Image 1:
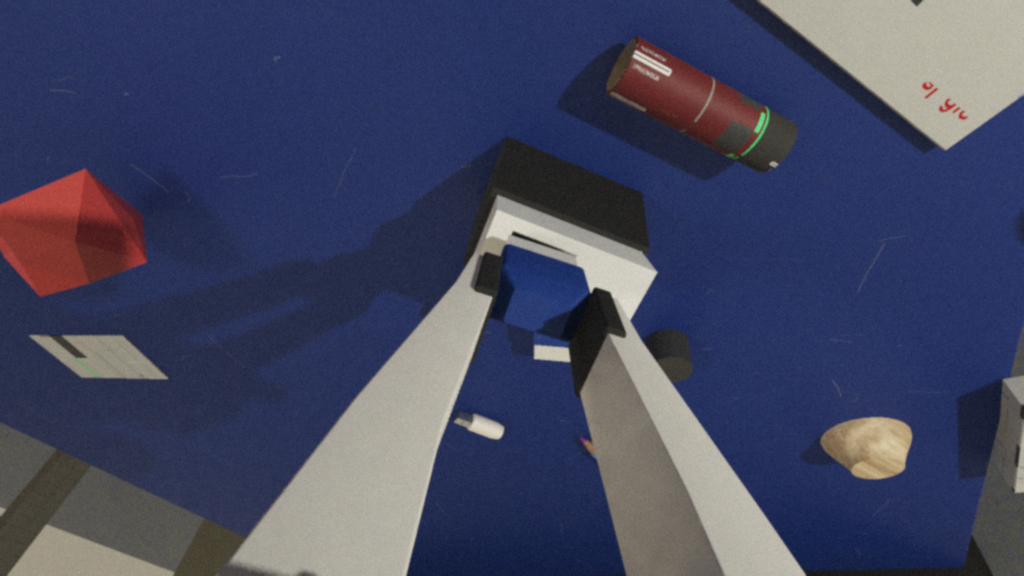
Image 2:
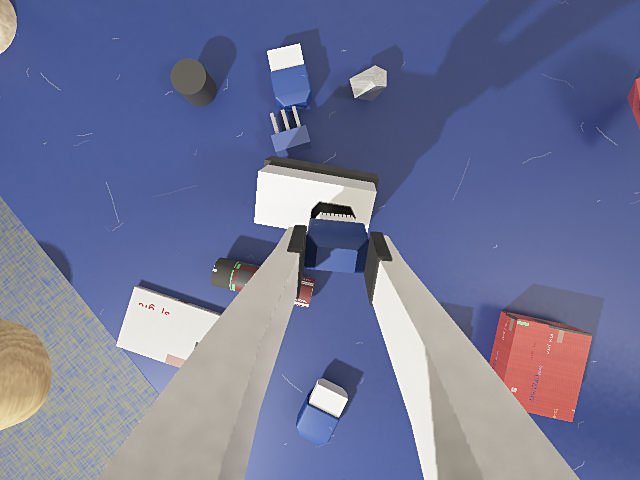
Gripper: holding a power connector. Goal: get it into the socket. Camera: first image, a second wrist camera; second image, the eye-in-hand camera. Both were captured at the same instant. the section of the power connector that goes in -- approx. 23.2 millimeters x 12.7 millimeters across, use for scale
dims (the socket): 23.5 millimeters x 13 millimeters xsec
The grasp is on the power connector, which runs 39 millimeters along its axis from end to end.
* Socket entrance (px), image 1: (537, 260)
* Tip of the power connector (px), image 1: (535, 262)
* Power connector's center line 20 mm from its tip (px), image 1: (536, 285)
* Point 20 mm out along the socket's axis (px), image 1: (541, 283)
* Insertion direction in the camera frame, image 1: [-0.02, -0.41, 0.91]
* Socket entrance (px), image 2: (332, 216)
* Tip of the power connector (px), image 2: (335, 225)
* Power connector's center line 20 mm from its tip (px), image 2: (335, 240)
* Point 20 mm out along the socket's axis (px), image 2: (330, 229)
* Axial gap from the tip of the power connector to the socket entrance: 8.4 mm
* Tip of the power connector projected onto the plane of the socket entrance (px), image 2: (335, 220)
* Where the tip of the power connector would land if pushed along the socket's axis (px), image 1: (534, 253)

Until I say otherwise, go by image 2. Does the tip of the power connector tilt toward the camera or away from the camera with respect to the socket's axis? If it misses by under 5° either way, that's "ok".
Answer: ok

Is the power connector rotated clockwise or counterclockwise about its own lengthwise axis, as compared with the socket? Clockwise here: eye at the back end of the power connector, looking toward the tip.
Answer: Counterclockwise

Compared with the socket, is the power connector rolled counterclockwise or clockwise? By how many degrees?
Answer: 4° counterclockwise

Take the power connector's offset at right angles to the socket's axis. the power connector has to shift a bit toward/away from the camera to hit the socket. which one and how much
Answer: toward, 2.0 mm

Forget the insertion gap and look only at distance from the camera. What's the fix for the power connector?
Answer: Move it toward the camera.

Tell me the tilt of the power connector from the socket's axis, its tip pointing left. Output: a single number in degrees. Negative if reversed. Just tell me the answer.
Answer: 3

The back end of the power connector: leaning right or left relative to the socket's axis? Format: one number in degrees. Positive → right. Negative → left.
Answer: 3

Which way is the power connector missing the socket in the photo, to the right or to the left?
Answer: It's missing it to the right.

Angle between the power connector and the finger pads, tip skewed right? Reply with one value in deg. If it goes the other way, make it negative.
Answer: 0

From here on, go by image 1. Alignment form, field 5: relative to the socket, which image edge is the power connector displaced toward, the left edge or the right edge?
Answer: Left edge
